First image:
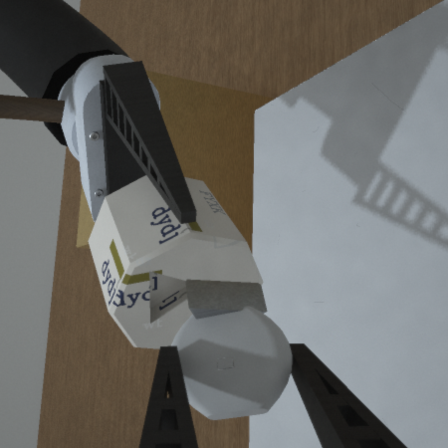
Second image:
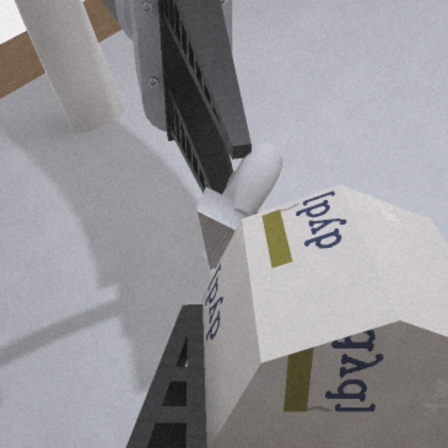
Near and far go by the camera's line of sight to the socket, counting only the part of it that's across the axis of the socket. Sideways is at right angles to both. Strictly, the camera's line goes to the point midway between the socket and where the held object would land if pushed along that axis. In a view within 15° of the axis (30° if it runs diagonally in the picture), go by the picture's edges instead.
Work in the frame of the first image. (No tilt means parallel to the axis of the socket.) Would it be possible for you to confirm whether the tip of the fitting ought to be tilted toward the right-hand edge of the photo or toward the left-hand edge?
It ought to be tilted toward the left-hand edge.
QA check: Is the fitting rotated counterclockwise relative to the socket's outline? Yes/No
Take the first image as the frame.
Yes
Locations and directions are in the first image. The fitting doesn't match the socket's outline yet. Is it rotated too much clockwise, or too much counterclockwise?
It's rotated too much counterclockwise.
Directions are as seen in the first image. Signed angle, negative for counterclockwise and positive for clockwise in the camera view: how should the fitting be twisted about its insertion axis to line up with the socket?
22°
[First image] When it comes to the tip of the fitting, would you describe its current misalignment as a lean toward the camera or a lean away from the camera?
Toward
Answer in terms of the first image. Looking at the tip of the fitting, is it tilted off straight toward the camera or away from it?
Toward
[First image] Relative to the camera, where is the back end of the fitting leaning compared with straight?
Away from the camera
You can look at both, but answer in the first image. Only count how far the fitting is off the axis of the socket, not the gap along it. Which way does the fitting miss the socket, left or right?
right
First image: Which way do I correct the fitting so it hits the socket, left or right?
left
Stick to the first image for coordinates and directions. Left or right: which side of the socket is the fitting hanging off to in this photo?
right
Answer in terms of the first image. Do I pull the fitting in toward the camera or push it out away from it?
Push it out away from the camera, 13.9 mm.
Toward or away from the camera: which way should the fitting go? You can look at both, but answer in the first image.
Away from the camera
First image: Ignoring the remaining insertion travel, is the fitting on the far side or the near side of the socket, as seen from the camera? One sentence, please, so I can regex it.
It is on the near side.
